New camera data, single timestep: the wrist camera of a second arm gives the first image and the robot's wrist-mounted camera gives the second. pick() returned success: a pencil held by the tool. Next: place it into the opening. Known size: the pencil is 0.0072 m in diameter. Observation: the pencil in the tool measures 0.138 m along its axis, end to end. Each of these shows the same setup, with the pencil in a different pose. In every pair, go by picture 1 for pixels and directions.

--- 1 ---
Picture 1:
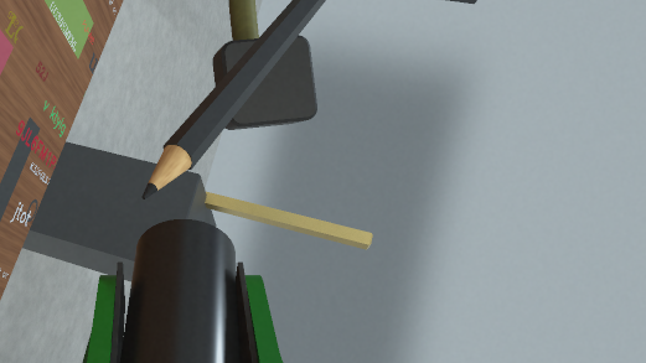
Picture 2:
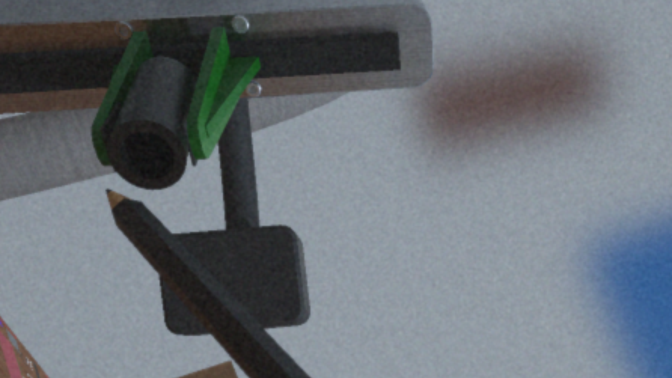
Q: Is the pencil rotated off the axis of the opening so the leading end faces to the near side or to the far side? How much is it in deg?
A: 6° to the far side
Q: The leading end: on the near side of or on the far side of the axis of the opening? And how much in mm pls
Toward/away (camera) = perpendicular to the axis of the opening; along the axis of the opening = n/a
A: 2.1 mm to the near side
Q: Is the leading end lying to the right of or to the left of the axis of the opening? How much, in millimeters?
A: 8.2 mm left
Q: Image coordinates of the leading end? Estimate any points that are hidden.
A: [143, 198]
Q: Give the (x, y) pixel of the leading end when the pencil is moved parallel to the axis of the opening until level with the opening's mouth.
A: [137, 240]

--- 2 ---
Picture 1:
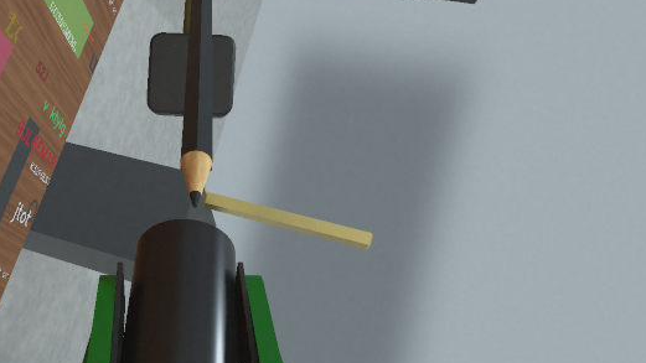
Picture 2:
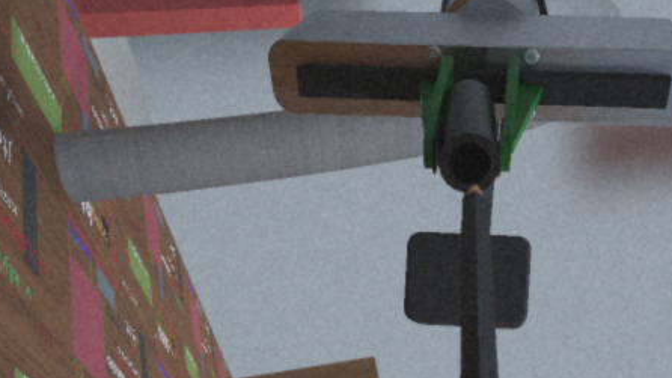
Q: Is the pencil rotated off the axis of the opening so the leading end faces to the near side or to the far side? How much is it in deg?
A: 0°
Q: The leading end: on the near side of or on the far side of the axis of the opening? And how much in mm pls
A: 1.3 mm to the near side
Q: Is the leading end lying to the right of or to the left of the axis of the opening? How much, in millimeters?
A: 1.2 mm right
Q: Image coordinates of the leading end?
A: [194, 206]
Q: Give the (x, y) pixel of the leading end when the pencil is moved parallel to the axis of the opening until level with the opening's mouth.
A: [193, 249]

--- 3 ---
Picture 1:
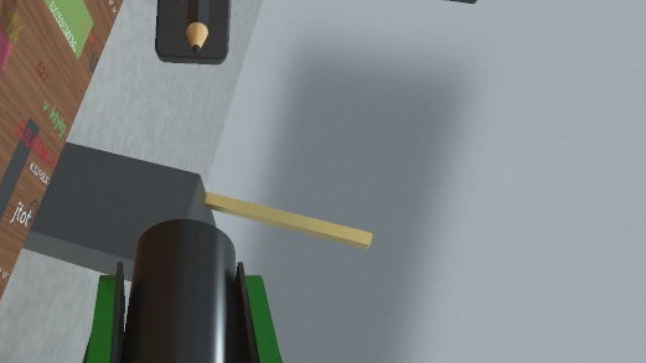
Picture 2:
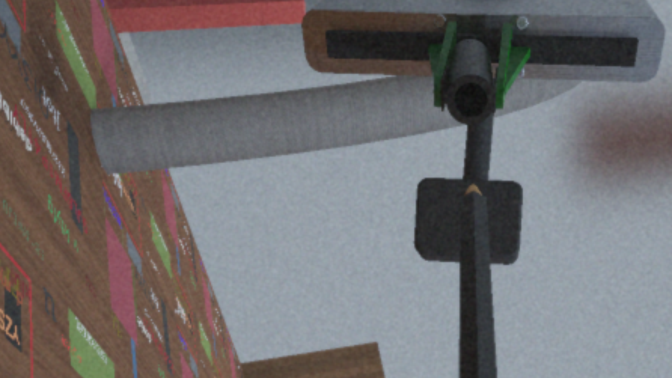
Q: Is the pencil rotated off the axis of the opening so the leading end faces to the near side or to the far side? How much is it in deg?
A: 0°
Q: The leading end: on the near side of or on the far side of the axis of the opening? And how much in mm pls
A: 0.0 mm
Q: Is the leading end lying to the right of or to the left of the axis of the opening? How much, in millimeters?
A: 0.0 mm
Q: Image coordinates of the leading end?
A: [195, 53]
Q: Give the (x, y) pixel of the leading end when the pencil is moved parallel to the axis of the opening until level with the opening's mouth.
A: [185, 254]

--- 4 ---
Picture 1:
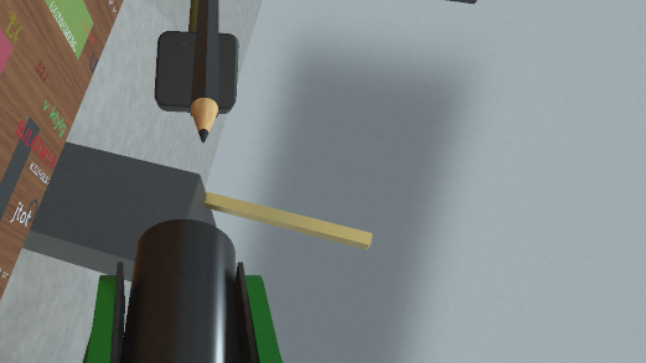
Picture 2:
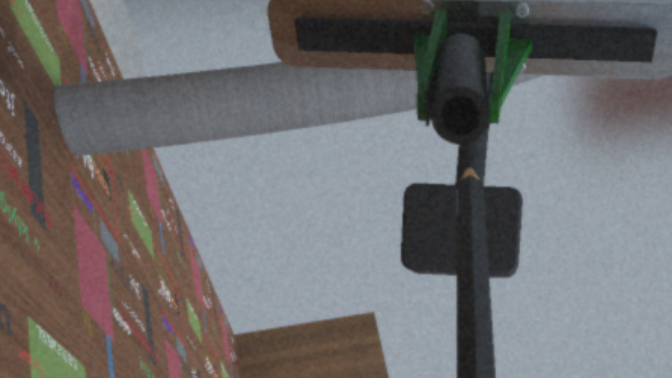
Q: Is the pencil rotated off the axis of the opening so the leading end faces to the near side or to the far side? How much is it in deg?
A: 1° to the near side
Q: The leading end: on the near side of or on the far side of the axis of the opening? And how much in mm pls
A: 1.1 mm to the near side
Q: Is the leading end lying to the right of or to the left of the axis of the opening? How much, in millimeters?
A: 2.5 mm right
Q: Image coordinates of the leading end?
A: [203, 141]
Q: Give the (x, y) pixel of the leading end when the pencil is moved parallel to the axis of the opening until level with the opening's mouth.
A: [200, 250]

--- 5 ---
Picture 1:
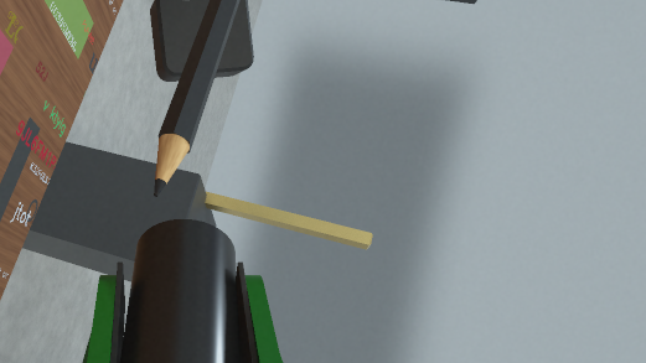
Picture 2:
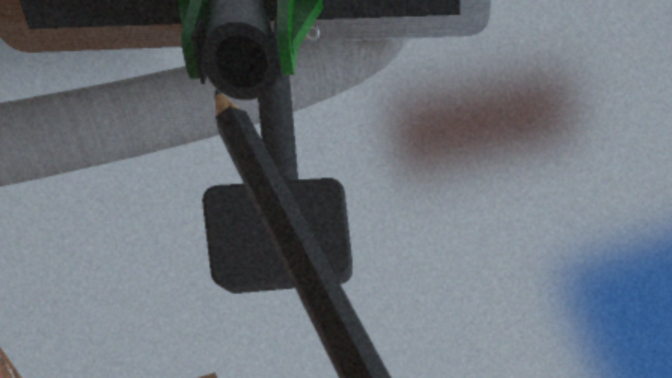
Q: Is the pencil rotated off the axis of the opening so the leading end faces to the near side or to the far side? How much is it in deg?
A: 15° to the far side
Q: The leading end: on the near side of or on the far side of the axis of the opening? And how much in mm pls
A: 2.5 mm to the near side
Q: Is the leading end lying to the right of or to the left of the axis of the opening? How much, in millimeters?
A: 6.0 mm left
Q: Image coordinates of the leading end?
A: [155, 195]
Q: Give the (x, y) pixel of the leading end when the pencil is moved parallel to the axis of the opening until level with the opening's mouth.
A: [150, 240]
